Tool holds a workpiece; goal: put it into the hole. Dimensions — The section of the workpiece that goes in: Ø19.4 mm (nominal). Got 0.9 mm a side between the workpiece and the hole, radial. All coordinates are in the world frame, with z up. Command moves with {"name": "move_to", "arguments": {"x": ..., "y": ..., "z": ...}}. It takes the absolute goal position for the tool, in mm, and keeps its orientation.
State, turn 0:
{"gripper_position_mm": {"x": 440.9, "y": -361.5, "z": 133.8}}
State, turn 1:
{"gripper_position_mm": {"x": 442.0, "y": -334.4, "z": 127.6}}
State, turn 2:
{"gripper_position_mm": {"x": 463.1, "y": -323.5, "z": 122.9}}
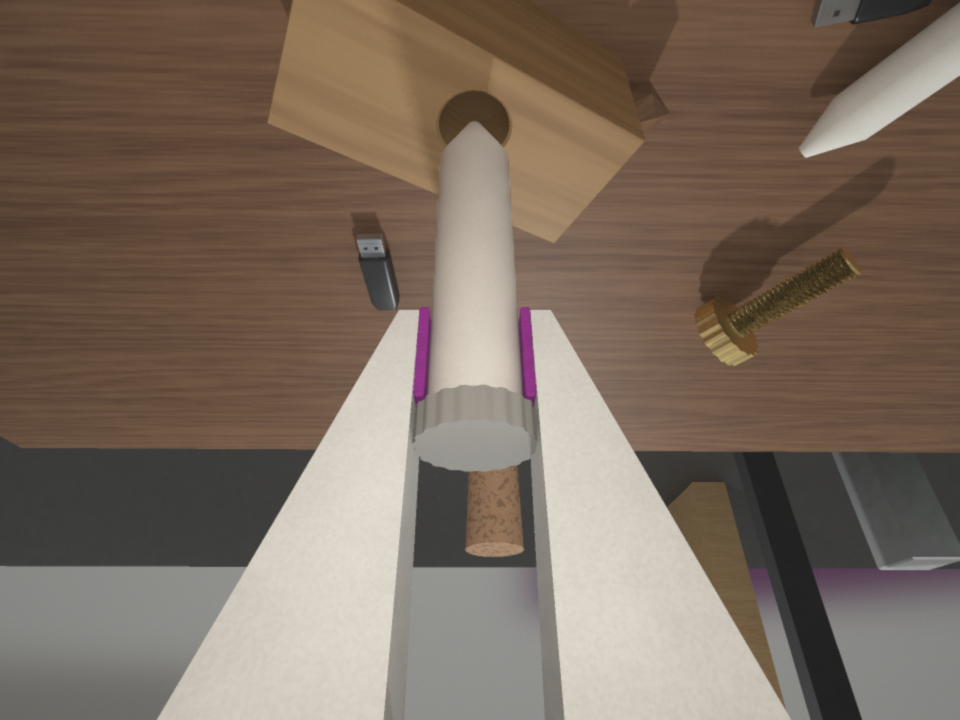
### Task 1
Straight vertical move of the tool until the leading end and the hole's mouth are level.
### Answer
{"name": "move_to", "arguments": {"x": 463.1, "y": -323.5, "z": 122.7}}
